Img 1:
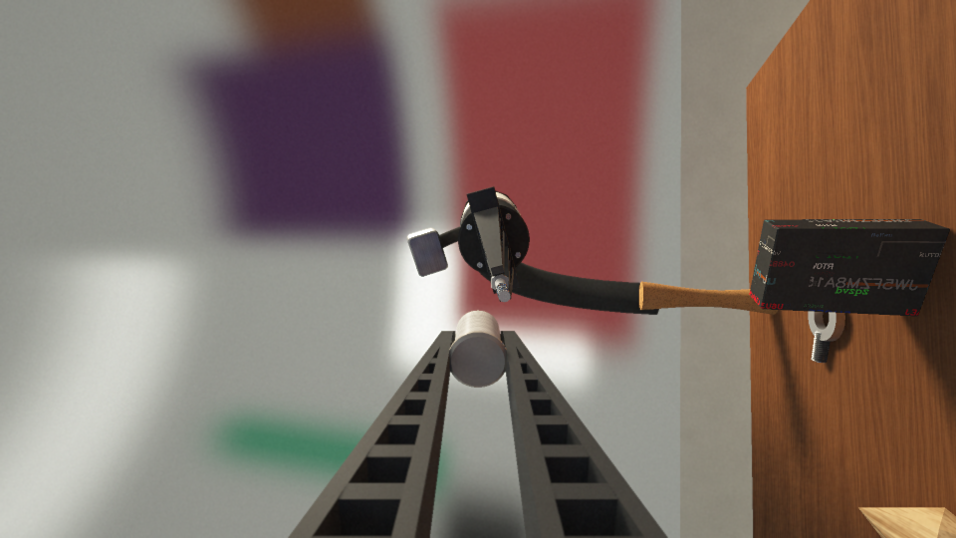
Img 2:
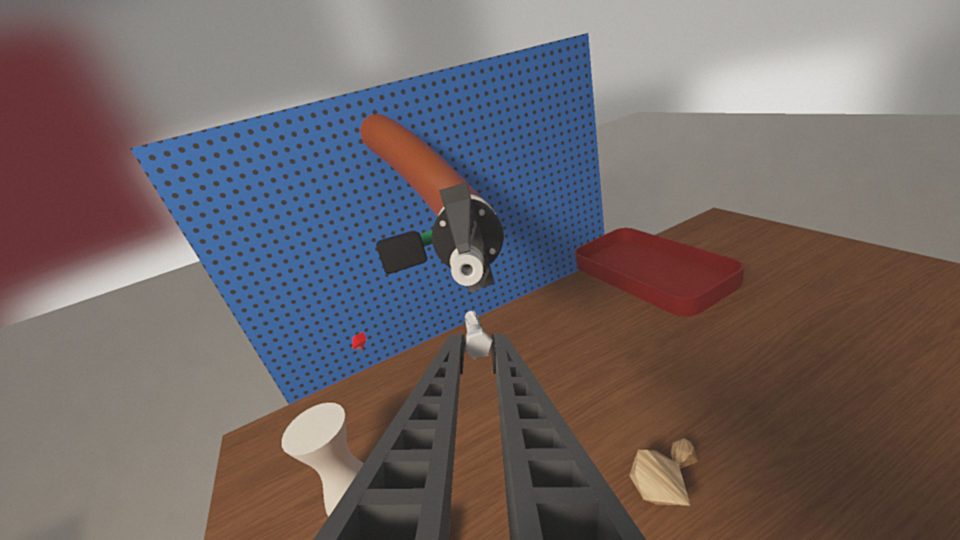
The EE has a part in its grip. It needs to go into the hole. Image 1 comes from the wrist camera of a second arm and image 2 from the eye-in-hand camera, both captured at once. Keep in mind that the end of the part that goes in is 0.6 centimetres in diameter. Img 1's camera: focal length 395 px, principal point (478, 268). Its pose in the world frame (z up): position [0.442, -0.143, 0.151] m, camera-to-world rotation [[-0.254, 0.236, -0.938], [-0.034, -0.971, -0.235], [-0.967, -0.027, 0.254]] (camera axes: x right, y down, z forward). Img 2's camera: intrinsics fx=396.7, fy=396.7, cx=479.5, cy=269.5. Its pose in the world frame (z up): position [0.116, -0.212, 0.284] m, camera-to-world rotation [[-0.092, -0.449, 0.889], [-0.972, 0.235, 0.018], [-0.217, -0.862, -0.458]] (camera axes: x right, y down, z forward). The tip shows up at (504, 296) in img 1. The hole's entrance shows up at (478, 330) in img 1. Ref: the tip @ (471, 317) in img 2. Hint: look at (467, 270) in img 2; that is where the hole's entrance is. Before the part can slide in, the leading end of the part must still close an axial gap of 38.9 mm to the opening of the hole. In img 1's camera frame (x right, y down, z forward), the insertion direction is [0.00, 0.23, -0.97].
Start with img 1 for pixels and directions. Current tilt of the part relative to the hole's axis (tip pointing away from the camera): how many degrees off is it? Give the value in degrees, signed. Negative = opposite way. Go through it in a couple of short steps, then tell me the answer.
Tip at (504, 296)
30 mm back along its center line: (500, 283)
If it were straight, that would be at (501, 280)
The difference has a component of 3.3 px away from the camera
At about 1.74 px/mm, that's 3.3 / 1.74 = 1.9 mm
Its back end leans asin(1.9 / 30) = 4° that way, so its tip points towards the camera
Final answer: -4
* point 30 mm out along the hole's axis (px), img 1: (478, 305)
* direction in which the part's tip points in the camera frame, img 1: [0.01, 0.17, -0.99]
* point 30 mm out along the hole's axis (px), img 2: (467, 284)
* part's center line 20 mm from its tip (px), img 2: (475, 332)
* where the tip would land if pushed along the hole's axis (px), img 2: (470, 293)
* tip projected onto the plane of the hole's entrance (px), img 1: (511, 327)
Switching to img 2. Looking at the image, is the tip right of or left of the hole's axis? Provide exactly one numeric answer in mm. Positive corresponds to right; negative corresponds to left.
1.8
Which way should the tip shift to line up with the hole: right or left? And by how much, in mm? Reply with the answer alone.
left, 1.8 mm
